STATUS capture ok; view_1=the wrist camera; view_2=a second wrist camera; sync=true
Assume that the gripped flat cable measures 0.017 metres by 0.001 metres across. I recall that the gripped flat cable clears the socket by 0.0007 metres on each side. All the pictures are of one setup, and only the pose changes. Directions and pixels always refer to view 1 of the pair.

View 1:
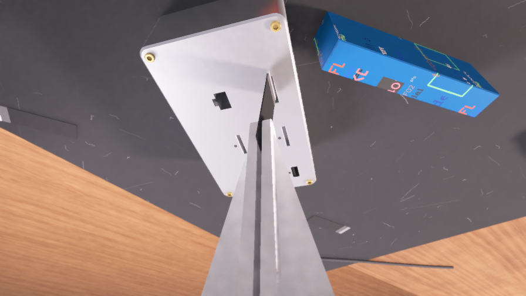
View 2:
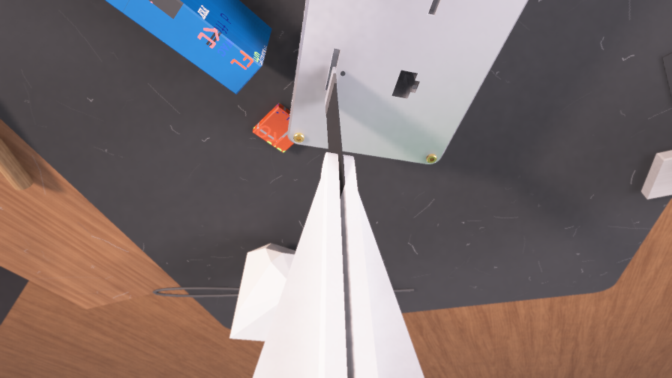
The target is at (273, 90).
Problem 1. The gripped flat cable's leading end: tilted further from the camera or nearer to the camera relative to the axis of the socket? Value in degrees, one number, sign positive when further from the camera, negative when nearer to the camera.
6
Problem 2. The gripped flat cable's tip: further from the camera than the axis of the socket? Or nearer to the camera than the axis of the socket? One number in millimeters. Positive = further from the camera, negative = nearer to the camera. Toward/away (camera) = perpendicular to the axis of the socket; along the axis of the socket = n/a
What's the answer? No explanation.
-5.1
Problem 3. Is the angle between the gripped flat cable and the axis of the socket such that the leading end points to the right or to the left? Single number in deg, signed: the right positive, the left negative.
5
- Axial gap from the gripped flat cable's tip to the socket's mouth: 1.2 mm

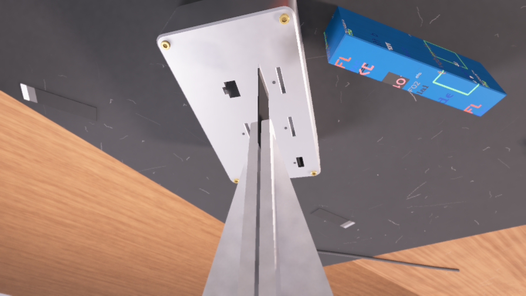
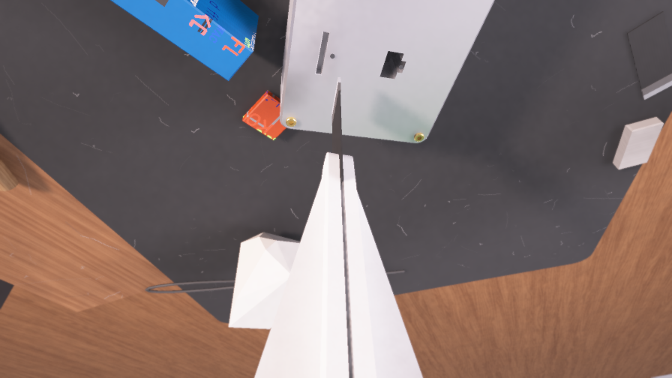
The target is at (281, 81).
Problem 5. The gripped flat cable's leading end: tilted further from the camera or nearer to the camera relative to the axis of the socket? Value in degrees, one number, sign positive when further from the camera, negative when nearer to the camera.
1
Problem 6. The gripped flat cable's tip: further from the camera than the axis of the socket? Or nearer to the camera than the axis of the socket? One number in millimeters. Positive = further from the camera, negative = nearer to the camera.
-9.0
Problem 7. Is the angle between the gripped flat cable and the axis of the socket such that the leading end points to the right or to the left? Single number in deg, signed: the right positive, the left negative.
-4
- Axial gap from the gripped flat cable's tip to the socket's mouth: 11.0 mm

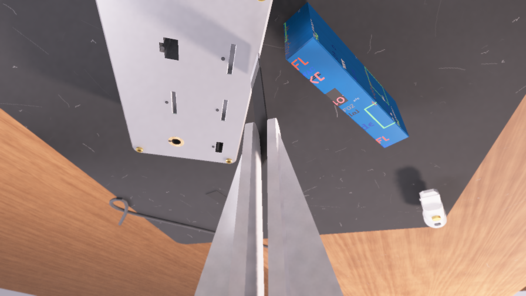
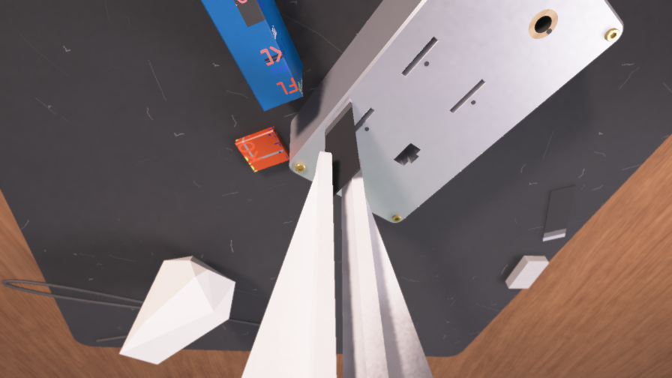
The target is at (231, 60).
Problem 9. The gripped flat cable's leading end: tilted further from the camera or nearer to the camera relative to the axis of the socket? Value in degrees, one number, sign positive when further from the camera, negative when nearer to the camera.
-4
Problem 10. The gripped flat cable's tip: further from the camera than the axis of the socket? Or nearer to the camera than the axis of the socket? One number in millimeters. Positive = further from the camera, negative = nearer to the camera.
0.5
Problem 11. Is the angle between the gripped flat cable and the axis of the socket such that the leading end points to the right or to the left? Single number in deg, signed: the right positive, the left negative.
-7
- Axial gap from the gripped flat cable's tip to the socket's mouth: 1.9 mm

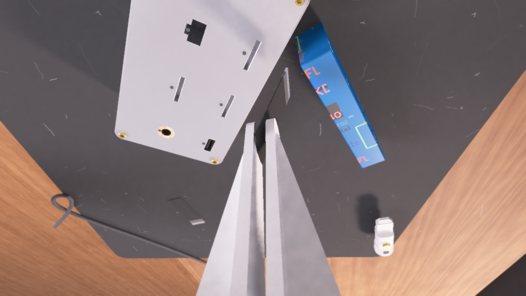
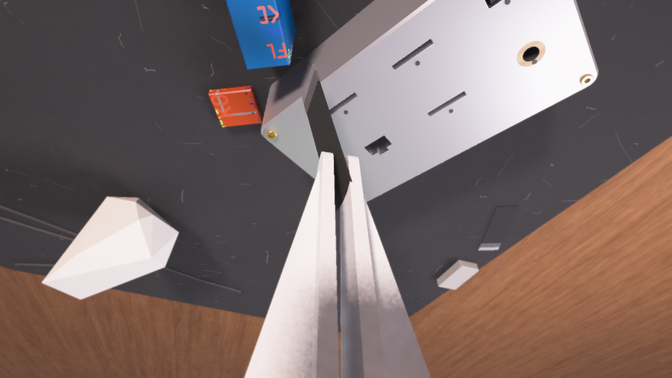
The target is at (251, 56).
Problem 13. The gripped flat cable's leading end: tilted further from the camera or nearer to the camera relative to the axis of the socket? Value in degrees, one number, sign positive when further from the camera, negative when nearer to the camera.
5
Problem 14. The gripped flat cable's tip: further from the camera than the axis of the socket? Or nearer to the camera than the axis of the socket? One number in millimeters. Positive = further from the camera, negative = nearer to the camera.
11.5
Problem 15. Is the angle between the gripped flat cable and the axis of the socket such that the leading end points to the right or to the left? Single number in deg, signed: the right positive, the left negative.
16
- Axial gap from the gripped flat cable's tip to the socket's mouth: 9.4 mm

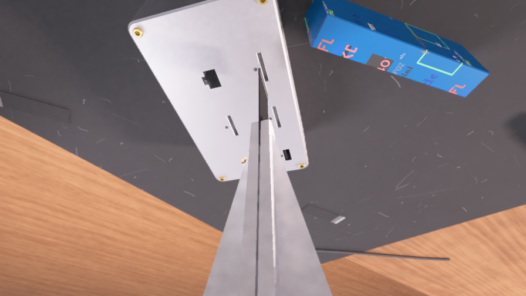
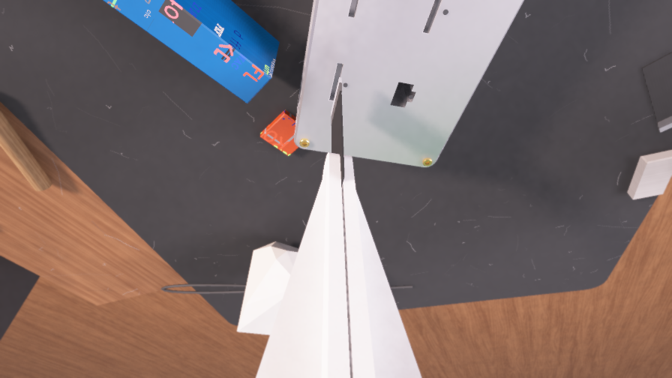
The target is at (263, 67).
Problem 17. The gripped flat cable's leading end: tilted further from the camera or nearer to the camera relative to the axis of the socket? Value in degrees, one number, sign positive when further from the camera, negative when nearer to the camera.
0
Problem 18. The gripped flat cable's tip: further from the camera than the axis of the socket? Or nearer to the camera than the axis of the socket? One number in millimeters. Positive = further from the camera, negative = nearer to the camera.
0.0
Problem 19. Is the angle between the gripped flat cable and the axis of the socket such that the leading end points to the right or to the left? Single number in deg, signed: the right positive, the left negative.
0
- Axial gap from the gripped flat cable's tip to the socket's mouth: 9.8 mm
